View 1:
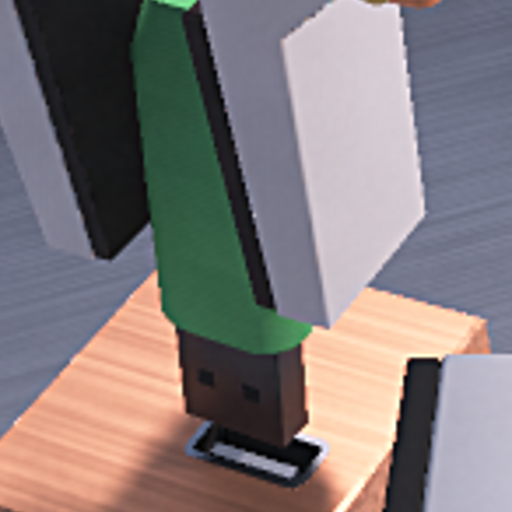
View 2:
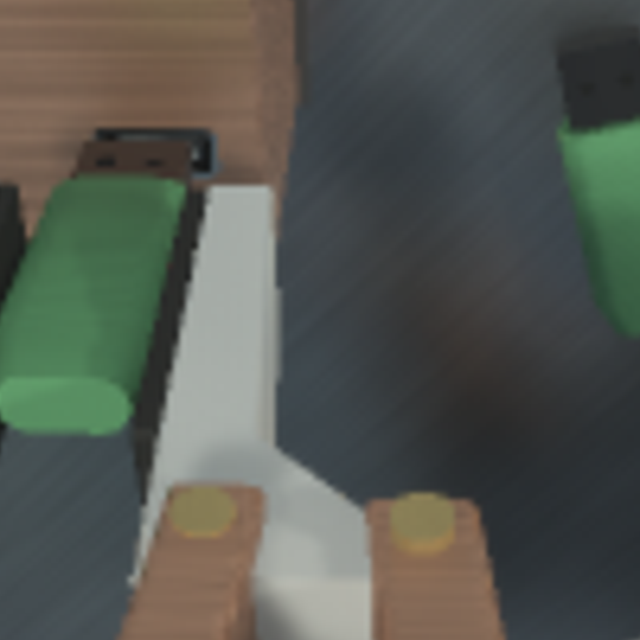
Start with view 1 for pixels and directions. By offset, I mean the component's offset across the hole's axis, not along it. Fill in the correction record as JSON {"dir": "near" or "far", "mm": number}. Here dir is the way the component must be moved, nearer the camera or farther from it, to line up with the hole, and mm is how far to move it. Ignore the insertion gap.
{"dir": "near", "mm": 1.7}

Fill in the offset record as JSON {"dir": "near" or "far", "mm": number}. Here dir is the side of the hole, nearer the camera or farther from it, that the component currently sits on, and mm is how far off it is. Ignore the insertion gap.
{"dir": "far", "mm": 1.7}

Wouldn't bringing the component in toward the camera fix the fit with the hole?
Yes

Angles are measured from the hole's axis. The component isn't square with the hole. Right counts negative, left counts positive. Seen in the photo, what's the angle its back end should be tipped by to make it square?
8°

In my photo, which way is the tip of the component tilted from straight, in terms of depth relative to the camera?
Toward the camera

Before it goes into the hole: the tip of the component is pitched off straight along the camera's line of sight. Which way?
Toward the lens

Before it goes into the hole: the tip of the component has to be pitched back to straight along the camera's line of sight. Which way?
Away from the lens
